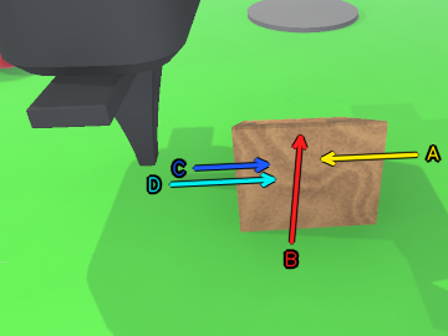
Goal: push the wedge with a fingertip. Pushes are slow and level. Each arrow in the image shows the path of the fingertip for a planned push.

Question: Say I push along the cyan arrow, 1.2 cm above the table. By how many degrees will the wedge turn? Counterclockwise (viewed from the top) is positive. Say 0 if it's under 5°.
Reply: 13
